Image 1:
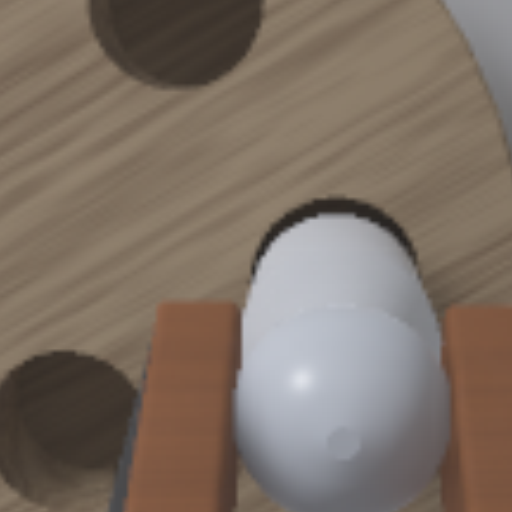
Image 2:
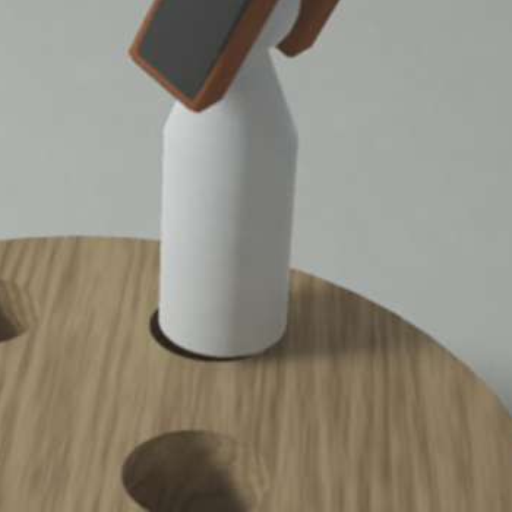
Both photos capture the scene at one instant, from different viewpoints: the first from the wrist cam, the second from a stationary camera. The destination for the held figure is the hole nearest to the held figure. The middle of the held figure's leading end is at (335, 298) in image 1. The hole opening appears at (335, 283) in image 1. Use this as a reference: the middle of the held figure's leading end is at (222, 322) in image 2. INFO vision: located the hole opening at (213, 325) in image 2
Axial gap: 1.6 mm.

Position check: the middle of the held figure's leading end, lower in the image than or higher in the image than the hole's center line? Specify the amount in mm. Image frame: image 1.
2.1 mm lower
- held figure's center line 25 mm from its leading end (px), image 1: (337, 330)
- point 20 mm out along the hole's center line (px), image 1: (337, 305)
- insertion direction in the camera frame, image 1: [0.03, -0.22, 0.98]
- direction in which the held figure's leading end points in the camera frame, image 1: [0.04, -0.23, 0.97]
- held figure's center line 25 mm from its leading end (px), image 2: (227, 212)
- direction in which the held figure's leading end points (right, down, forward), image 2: [-0.03, 0.89, 0.46]
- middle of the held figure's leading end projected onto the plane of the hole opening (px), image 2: (222, 329)
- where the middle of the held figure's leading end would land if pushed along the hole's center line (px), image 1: (335, 296)
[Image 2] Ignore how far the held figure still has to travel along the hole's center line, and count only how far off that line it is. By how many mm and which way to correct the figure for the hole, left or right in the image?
1.8 mm left
